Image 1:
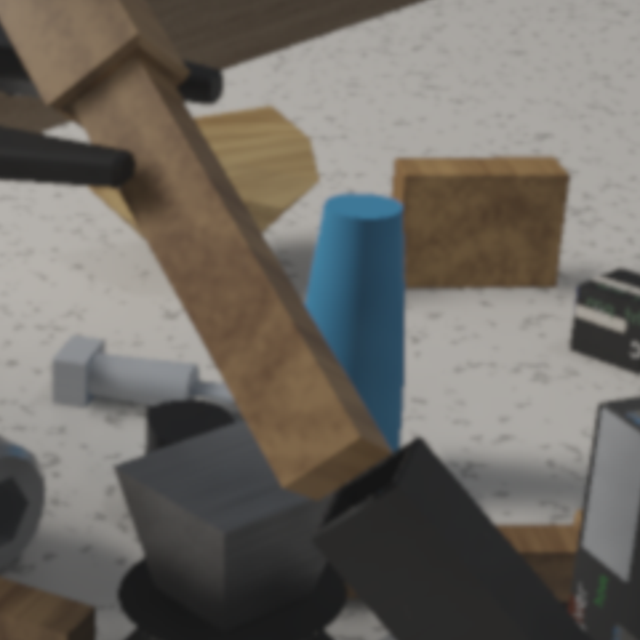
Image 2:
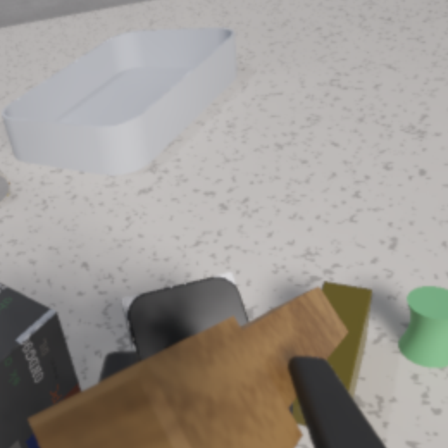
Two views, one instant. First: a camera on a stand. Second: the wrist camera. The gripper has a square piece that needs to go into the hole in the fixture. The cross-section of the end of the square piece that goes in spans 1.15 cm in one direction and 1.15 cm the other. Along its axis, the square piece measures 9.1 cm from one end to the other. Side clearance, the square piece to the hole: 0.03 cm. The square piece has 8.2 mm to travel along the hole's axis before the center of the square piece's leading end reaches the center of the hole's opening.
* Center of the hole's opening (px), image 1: (364, 485)
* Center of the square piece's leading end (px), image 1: (338, 470)
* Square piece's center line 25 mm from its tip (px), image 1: (246, 310)
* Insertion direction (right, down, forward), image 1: [0.65, 0.76, 0.04]
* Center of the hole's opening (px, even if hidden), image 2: (233, 370)
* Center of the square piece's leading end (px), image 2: (309, 319)
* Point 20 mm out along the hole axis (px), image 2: (254, 375)
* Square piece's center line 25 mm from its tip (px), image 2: (283, 340)
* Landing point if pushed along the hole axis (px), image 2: (297, 321)
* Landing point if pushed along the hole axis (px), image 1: (380, 520)

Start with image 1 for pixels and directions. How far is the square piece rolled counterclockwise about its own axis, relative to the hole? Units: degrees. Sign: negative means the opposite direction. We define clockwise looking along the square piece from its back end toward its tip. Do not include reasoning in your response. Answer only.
14

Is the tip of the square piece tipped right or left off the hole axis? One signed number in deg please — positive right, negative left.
-10

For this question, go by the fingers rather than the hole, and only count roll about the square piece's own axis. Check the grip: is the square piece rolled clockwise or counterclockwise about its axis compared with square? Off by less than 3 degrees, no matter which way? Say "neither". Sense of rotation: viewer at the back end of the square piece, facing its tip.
Counterclockwise

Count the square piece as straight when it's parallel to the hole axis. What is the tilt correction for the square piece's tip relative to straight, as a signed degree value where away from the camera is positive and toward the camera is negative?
+31°

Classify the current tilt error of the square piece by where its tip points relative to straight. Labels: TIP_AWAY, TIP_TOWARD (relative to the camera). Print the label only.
TIP_TOWARD

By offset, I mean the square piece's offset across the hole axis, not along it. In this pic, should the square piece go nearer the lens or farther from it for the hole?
Farther

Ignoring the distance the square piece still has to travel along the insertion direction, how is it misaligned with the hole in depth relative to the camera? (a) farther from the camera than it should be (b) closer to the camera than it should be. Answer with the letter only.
b

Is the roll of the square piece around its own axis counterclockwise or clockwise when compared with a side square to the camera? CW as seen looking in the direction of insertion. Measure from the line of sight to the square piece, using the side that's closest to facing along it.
Clockwise

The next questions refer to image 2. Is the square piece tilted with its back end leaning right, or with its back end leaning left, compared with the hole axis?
Left

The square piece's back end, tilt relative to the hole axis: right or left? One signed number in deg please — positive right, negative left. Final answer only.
-30
